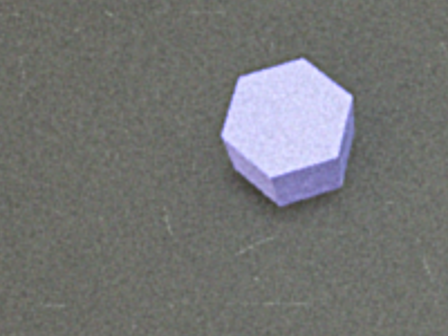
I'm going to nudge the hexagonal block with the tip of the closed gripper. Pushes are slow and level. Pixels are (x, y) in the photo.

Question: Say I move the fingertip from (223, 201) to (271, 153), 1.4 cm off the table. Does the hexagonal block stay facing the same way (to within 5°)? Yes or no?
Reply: Yes
